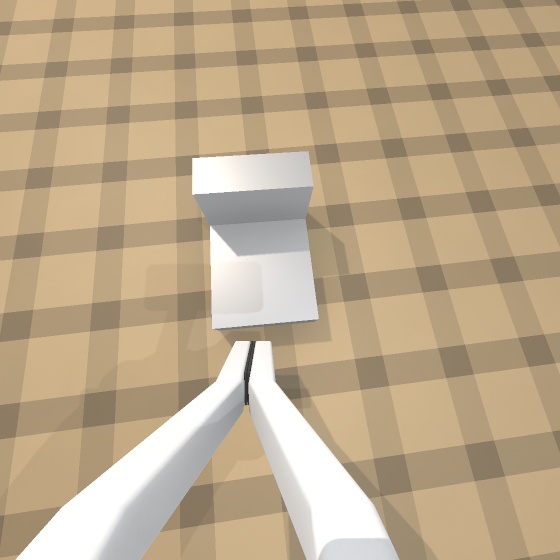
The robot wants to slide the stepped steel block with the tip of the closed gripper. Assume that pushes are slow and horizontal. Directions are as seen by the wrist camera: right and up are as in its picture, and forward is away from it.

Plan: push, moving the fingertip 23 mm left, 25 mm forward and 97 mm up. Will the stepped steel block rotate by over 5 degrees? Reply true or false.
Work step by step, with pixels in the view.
The push goes from [253, 354] to [219, 172].
In the view, it goes mostly up.
The center of mass is at [259, 239]. Projected to the push's height, it's at [258, 233].
The push's line passes left of the center of mass.
Pushing up, left of the center of mass, turns it clockwise.
Answer: true

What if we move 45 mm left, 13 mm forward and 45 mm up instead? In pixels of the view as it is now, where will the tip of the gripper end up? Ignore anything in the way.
[170, 261]

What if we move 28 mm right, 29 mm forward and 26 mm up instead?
[305, 296]

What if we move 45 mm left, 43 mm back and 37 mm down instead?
[85, 524]

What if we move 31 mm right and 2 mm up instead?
[318, 350]

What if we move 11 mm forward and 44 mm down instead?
[255, 431]

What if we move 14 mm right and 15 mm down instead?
[281, 385]

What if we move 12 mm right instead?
[279, 354]
